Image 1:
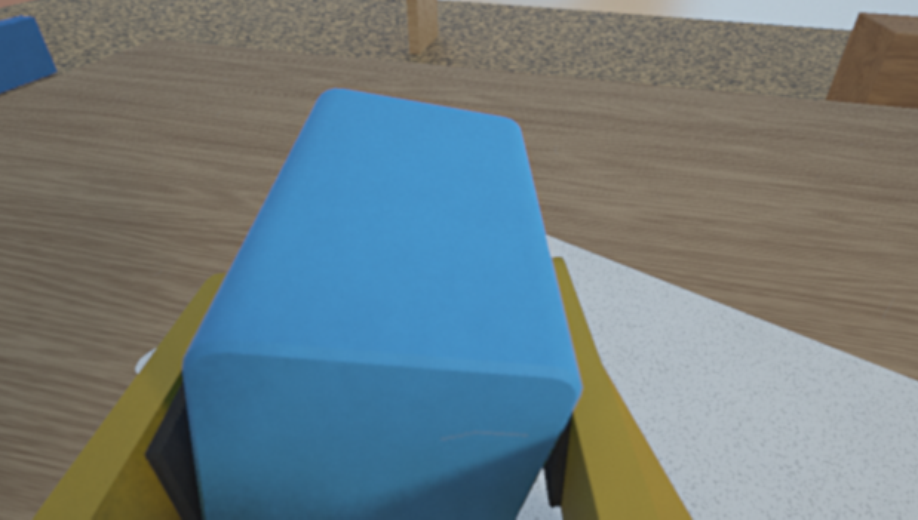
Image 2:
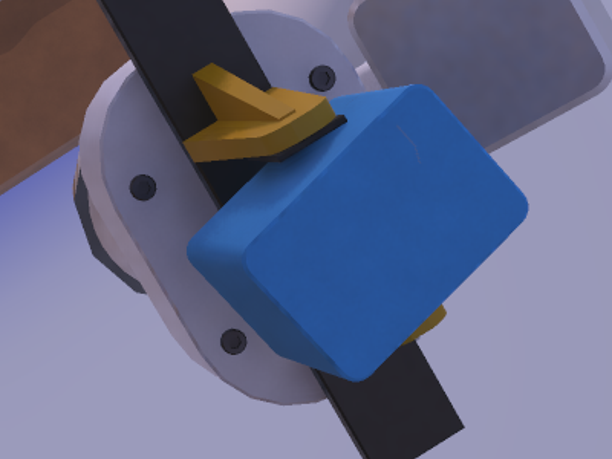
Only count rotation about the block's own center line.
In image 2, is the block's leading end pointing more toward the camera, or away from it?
Toward
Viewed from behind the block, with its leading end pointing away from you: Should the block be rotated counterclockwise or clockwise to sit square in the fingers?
Counterclockwise
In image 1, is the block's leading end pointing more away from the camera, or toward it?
Away
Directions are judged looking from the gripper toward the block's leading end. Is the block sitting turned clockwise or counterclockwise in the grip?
Clockwise
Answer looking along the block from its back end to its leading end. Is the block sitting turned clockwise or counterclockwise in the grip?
Clockwise
